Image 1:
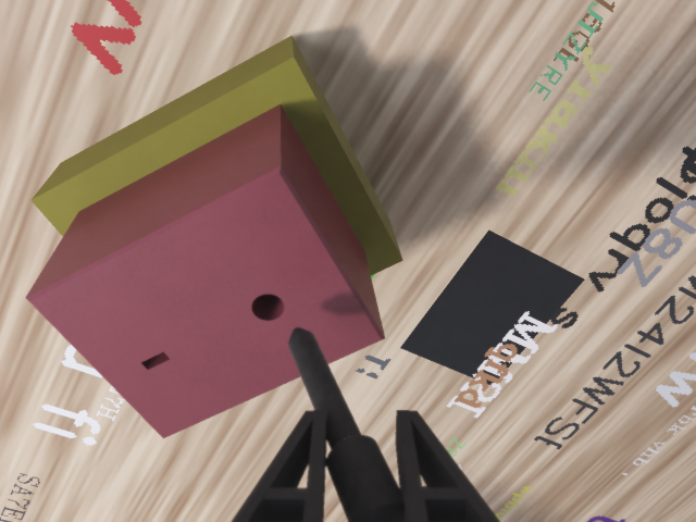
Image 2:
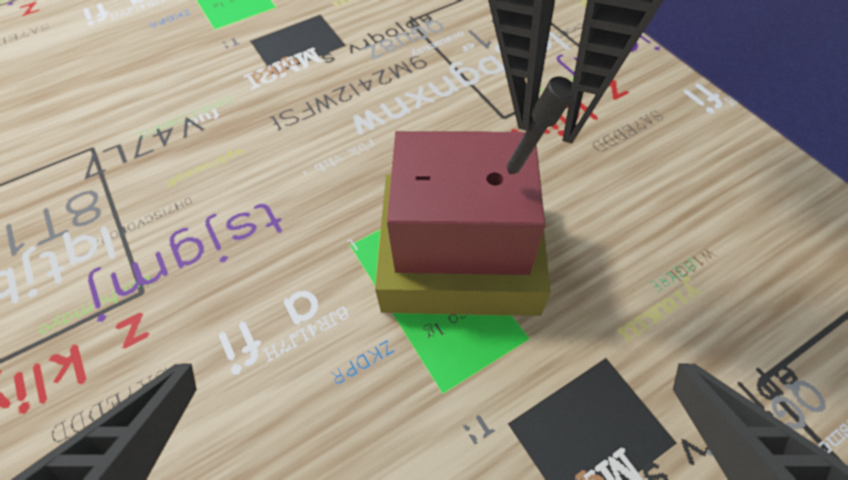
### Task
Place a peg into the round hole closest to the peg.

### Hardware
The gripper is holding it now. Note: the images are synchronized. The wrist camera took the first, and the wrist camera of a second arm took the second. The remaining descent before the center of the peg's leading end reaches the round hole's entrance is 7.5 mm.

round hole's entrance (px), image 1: (268, 307)
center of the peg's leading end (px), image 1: (297, 331)
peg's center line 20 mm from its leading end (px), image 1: (330, 405)
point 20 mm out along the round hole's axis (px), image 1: (266, 376)
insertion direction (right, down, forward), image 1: [-0.09, -0.51, 0.85]
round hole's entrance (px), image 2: (494, 178)
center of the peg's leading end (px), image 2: (510, 172)
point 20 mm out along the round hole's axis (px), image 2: (500, 140)
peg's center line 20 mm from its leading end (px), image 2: (531, 137)
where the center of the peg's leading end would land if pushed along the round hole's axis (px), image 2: (508, 185)
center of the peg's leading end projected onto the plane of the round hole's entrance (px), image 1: (296, 308)

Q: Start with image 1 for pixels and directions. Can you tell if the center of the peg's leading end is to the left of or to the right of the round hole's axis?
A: right

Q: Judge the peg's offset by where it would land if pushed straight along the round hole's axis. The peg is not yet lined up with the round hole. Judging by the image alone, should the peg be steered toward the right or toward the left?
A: Toward the left

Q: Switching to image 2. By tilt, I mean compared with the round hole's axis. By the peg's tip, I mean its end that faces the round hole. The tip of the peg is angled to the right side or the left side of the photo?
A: It is angled to the left side.

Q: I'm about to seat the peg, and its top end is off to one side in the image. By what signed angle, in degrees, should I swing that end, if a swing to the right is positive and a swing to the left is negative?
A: -13°

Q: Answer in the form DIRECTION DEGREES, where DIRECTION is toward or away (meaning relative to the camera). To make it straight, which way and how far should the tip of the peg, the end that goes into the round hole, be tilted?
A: toward 5
